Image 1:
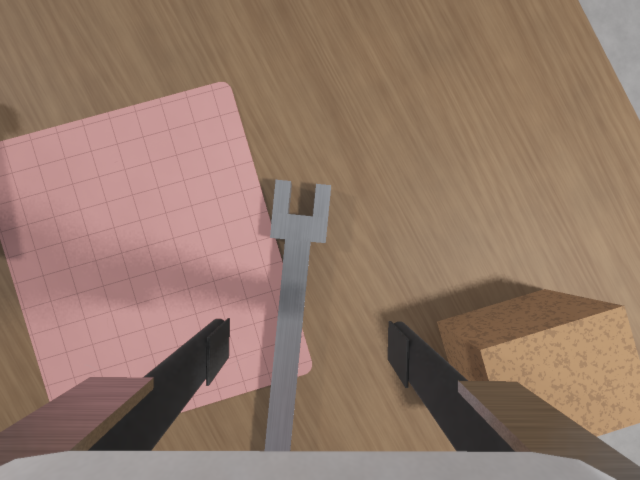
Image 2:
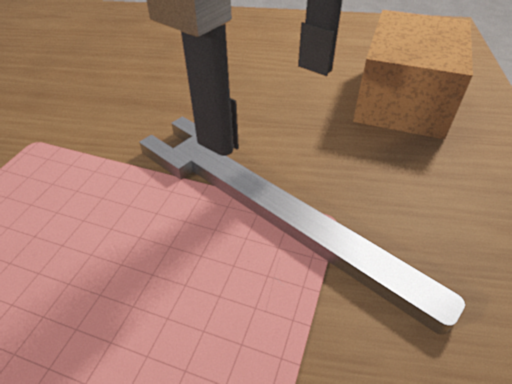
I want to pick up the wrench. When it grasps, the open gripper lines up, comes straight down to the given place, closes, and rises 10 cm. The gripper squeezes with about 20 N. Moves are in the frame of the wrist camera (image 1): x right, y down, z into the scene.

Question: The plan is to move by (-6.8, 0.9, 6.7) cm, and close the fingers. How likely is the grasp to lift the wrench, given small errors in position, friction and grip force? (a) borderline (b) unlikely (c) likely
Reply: b
